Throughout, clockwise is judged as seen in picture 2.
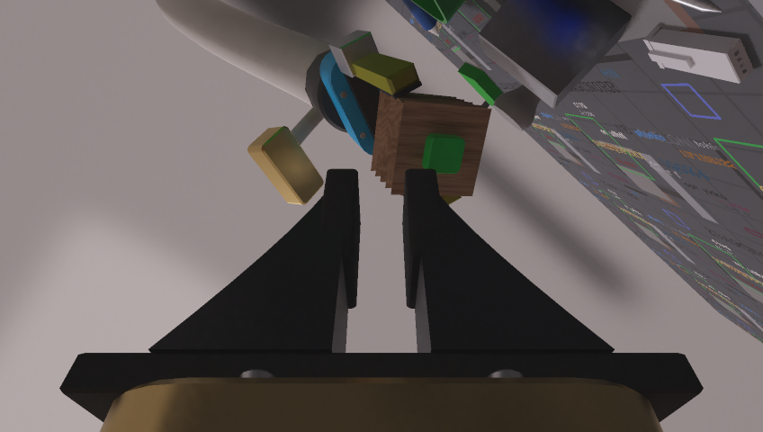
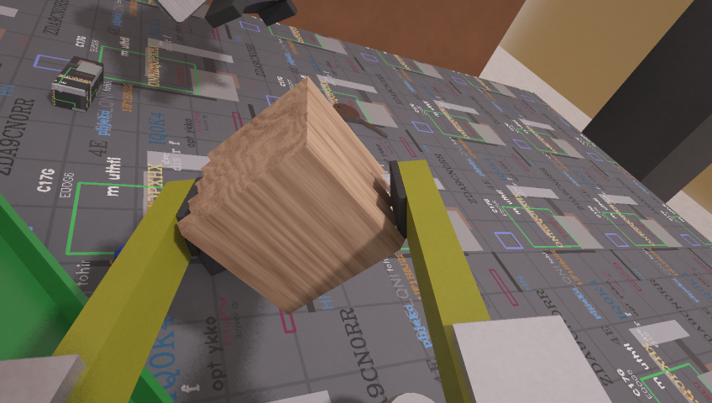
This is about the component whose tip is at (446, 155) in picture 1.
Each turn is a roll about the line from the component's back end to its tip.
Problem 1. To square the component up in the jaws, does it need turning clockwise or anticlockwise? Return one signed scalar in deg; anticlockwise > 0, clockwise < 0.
-32
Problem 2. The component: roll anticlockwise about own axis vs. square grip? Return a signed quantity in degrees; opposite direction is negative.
32
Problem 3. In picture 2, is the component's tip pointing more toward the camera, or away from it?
Away
